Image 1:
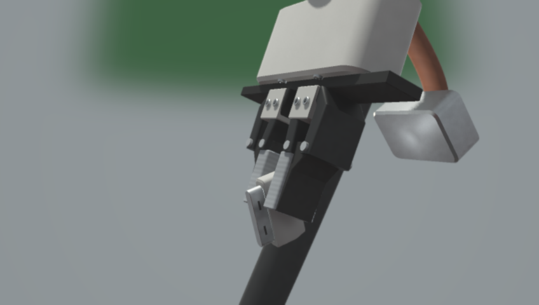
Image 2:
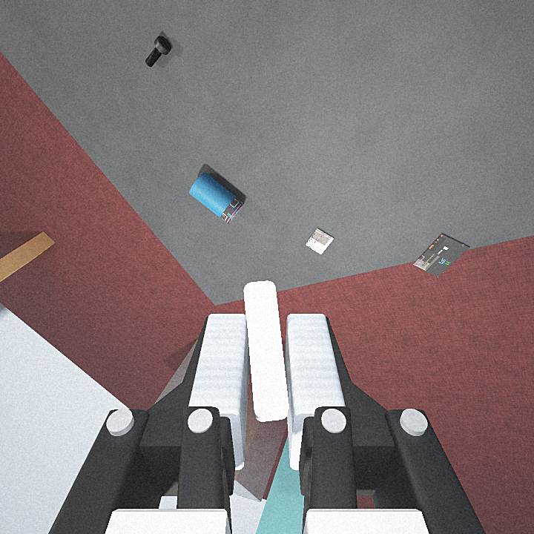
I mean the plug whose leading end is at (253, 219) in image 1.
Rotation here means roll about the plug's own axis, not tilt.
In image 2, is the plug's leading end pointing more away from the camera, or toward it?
Away

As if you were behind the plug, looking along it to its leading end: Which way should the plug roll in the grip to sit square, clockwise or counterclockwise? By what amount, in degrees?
Clockwise, 6°
